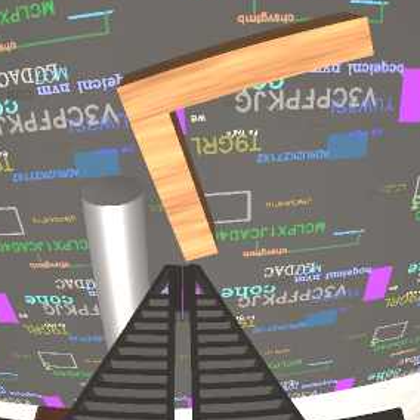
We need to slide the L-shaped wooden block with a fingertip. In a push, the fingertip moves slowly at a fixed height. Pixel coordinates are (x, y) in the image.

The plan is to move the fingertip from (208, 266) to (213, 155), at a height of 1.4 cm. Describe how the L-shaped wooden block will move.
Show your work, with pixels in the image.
In the image, it goes mostly up.
The center of mass is at (216, 113).
The push's line passes through the center of mass.
Pushing up, through the center of mass, slides it with almost no turn.
Answer: It slides along with almost no turn.
